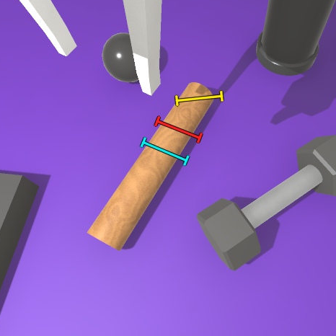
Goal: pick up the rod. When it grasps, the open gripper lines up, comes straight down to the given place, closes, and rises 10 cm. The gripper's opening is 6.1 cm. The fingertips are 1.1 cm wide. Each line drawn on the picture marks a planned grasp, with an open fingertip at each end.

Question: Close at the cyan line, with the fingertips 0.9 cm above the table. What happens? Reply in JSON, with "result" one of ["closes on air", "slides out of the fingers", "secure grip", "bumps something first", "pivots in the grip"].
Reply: {"result": "secure grip"}
